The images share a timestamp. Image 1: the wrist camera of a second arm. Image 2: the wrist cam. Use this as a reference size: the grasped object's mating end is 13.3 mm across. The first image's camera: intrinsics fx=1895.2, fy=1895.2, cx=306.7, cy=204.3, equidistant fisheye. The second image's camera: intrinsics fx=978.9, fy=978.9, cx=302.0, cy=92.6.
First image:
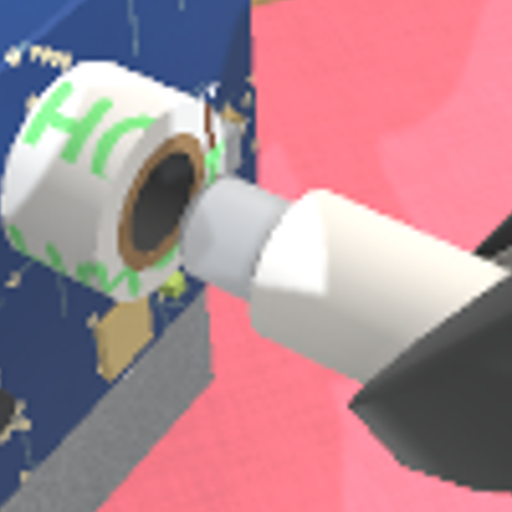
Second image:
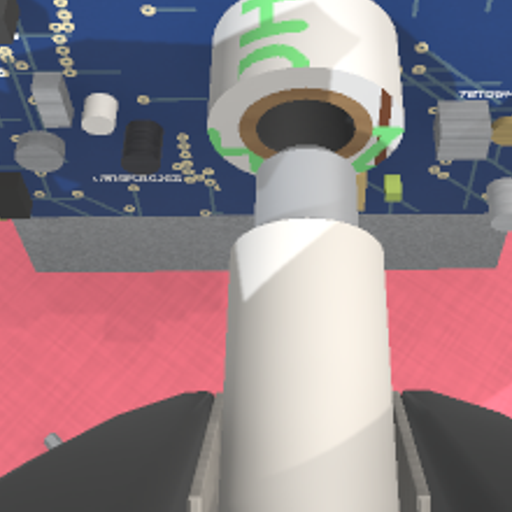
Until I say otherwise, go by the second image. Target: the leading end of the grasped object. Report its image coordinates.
x=306, y=164
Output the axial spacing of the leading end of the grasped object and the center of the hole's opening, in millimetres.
6
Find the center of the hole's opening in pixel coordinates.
x=305, y=129
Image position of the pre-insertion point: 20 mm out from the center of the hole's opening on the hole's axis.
x=307, y=258
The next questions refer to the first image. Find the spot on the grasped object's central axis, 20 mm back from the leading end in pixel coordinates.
x=336, y=282
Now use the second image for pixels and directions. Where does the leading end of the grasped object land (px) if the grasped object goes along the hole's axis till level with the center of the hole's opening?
x=305, y=130
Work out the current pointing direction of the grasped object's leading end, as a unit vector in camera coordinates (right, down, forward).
[0.00, -0.79, 0.62]
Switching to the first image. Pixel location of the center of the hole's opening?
x=162, y=202
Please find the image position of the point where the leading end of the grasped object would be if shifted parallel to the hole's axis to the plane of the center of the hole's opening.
x=162, y=202
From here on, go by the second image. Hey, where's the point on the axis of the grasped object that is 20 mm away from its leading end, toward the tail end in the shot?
x=307, y=301
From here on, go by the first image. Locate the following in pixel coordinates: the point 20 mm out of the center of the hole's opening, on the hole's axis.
x=296, y=263
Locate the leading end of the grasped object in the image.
x=199, y=219
